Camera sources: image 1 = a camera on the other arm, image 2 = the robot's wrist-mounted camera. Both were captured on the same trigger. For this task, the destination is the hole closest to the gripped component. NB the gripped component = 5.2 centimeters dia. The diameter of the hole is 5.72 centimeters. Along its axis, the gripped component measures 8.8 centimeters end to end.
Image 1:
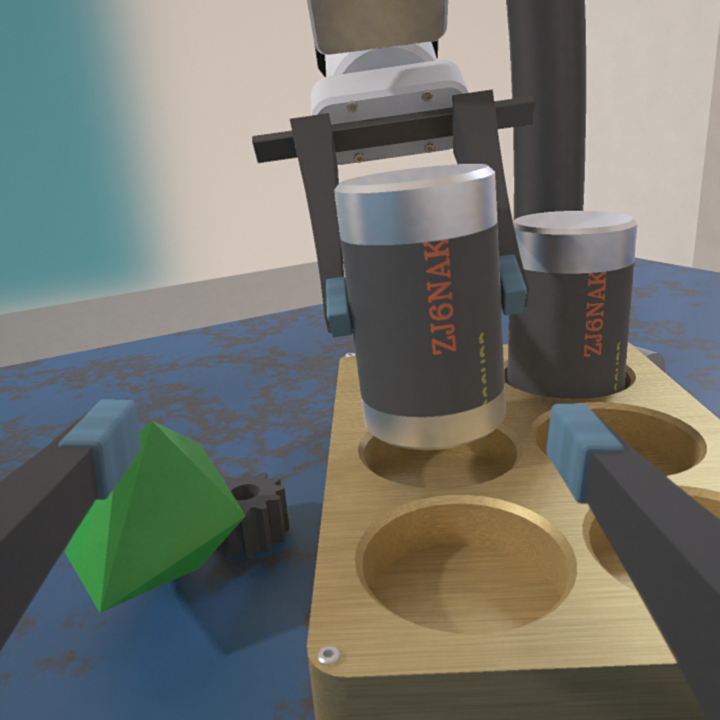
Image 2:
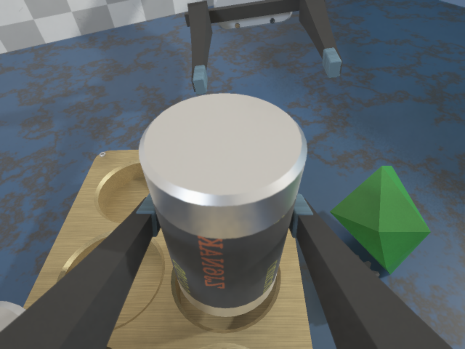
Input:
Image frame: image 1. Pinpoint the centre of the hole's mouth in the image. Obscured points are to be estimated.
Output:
[439, 445]
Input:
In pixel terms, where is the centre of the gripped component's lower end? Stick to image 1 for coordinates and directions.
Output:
[434, 418]
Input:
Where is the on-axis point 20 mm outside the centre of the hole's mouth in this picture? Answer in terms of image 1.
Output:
[437, 396]
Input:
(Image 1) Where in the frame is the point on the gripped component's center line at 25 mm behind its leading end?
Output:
[428, 355]
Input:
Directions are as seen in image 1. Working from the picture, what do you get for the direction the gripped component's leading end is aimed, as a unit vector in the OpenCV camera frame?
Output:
[0.12, 0.93, 0.34]
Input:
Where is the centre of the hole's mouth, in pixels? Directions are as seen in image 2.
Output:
[225, 273]
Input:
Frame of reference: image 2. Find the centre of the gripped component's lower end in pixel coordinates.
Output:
[226, 265]
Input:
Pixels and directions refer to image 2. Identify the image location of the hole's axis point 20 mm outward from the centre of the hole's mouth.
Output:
[222, 255]
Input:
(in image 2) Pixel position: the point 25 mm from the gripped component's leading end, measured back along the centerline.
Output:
[226, 241]
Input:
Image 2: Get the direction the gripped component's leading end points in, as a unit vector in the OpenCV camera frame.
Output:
[0.00, 0.69, 0.73]
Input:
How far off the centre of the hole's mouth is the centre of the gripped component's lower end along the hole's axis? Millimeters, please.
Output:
10.7 mm
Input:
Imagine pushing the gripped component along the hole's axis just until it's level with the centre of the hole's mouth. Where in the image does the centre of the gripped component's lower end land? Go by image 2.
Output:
[228, 274]
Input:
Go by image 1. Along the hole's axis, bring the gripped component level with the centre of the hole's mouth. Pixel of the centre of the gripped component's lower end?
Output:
[435, 444]
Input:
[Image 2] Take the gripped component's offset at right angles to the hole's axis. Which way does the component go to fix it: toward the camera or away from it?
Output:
Away from the camera, 1.2 mm.
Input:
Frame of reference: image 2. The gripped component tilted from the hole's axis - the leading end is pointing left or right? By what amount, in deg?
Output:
3° left
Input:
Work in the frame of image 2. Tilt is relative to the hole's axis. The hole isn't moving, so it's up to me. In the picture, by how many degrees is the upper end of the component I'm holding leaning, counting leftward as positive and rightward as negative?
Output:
-3°
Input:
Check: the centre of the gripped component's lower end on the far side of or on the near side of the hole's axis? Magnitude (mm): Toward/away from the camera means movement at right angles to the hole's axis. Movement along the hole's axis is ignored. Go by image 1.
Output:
0.9 mm to the far side
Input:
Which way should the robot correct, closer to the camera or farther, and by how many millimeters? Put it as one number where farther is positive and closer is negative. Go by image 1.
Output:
-0.9 mm
